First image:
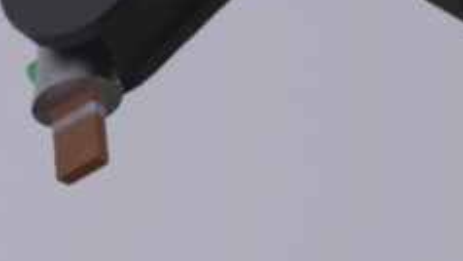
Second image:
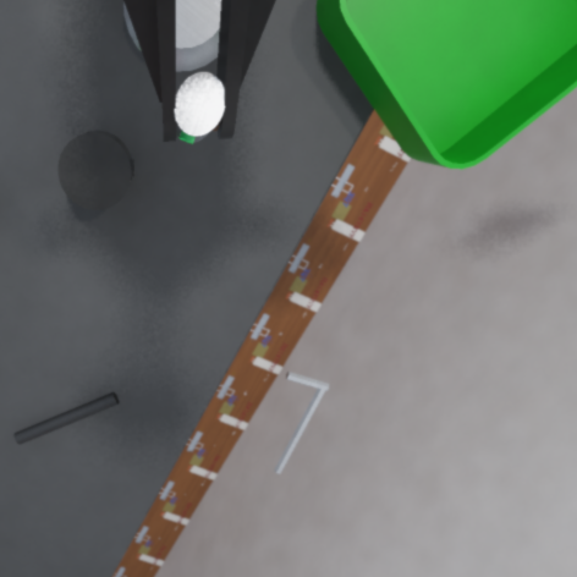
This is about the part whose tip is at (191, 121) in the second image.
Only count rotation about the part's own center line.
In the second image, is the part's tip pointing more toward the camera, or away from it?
Away
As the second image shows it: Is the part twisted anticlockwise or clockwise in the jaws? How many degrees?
22 degrees clockwise
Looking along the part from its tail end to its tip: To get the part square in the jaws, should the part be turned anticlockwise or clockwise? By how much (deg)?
22 degrees anticlockwise
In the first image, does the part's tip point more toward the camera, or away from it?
Toward
